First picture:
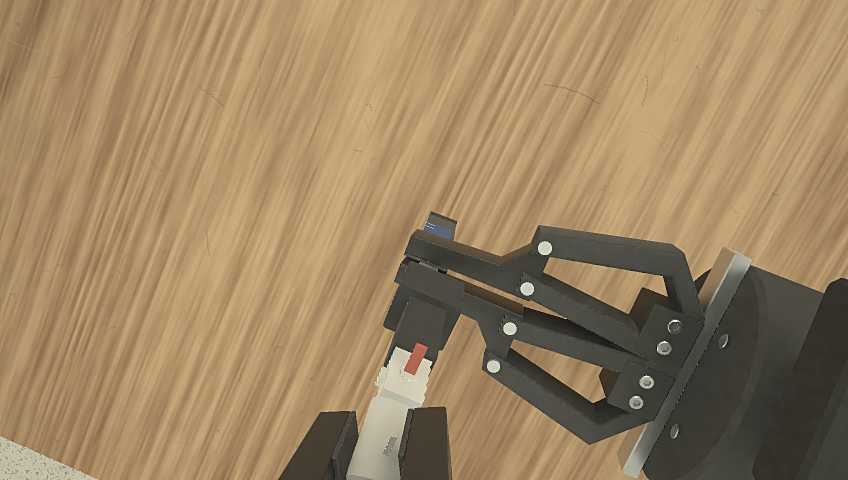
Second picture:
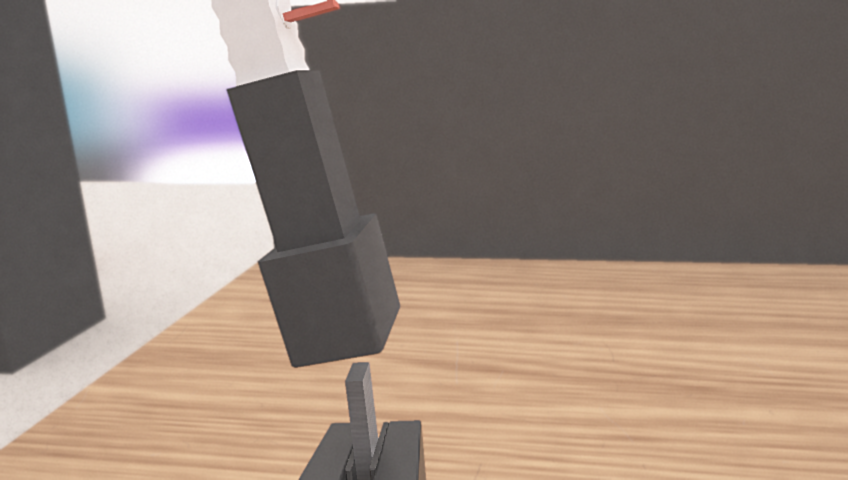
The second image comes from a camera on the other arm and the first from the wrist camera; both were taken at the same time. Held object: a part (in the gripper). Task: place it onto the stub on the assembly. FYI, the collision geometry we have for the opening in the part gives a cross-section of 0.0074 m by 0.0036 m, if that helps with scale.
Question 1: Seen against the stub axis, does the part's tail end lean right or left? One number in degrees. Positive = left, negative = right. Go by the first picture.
0
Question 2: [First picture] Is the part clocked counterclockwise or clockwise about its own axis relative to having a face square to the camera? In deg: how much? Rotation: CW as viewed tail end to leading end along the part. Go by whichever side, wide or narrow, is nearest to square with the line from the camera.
Clockwise, 8 deg
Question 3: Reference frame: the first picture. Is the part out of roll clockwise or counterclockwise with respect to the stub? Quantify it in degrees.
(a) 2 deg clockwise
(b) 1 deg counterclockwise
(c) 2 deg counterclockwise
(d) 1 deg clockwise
a
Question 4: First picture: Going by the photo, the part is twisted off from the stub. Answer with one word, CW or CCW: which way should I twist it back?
CCW
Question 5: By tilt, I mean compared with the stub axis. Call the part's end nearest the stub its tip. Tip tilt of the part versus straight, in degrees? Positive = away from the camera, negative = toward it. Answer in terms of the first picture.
-9°
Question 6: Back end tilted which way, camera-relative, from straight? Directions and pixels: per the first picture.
Away from the camera.
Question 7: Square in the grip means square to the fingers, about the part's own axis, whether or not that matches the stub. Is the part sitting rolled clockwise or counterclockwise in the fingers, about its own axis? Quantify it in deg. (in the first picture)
Clockwise, 28 deg
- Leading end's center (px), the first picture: (429, 291)
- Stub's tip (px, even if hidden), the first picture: (423, 281)
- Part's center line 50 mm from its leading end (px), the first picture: (402, 387)
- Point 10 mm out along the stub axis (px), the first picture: (421, 291)
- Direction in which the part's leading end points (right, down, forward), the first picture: [0.13, -0.36, 0.93]
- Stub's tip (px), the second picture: (357, 371)
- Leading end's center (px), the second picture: (350, 335)
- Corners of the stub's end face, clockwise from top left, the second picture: (352, 362), (369, 361), (362, 380), (344, 381)
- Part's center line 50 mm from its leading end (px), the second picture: (258, 21)
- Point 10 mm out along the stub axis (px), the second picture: (350, 317)
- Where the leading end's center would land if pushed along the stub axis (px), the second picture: (355, 378)
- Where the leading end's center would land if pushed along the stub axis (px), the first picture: (430, 283)
